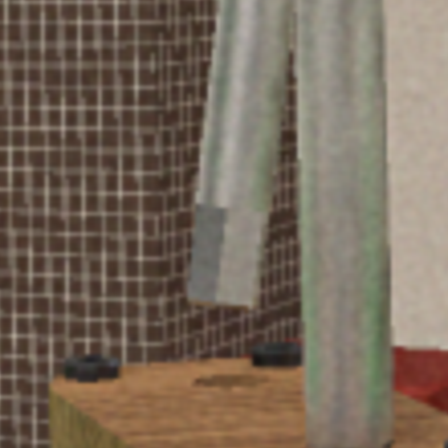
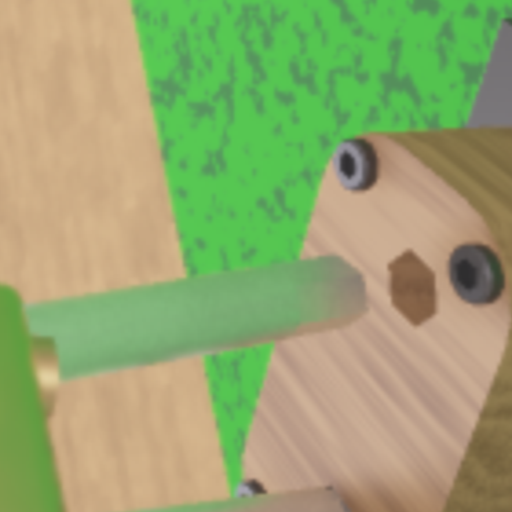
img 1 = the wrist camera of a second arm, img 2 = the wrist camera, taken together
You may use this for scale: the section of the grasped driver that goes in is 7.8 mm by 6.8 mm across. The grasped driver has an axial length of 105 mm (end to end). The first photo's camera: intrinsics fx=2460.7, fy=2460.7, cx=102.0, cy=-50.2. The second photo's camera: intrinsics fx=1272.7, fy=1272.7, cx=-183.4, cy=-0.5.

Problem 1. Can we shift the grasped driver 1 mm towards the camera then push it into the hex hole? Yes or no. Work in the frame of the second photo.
No. Tilt the grasped driver's tail end 4° up in the image and 9° away from the camera, pivoting on its tip. Turn it 3° clockwise, as seen from its tail end. Then make that move, and guide it straight in.
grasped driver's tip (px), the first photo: x=222, y=306
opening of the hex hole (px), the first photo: x=231, y=380
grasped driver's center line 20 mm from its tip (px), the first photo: x=244, y=110
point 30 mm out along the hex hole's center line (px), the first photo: x=224, y=85
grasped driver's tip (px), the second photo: x=345, y=289
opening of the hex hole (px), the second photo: x=412, y=288
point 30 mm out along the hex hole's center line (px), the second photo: x=160, y=308
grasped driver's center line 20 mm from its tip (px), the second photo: x=196, y=315
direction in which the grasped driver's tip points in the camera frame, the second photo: [0.92, -0.04, 0.39]
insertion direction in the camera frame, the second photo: [0.97, -0.02, 0.23]
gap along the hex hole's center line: 8 mm
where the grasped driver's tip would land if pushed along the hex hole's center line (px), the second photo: x=406, y=284
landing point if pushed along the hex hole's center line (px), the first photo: x=223, y=381
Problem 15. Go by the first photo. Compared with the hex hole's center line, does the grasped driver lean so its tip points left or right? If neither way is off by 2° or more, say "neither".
left
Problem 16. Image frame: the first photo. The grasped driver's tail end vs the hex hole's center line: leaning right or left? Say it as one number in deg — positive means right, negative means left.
8
